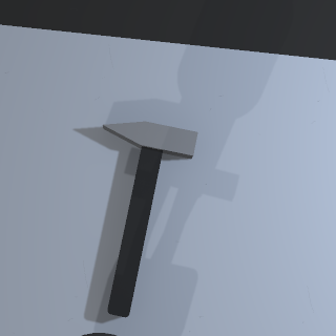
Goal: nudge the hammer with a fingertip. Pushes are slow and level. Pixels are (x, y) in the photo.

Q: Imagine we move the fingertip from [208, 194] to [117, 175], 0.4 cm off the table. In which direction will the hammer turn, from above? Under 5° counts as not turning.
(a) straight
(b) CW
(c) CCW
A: b
